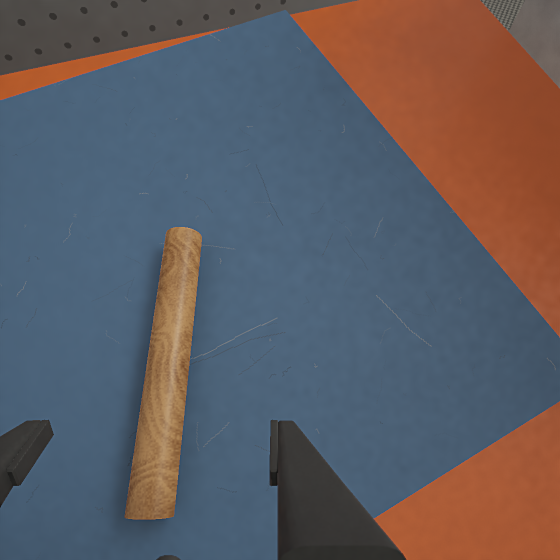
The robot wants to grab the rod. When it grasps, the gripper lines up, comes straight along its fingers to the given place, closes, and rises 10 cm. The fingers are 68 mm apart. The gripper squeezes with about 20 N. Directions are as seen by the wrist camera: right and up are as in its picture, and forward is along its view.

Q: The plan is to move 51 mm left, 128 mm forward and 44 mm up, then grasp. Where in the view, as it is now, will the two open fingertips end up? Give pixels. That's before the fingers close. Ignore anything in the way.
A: (87, 281) and (194, 282)

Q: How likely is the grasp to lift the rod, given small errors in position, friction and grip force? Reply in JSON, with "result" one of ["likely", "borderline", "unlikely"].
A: {"result": "unlikely"}

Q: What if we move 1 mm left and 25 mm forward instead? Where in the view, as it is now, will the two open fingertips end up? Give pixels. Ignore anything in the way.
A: (88, 401) and (270, 402)

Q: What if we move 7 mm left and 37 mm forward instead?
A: (86, 392) and (254, 393)

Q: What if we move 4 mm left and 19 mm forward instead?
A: (71, 407) and (260, 407)

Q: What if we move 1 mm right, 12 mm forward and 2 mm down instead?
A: (75, 419) and (273, 420)
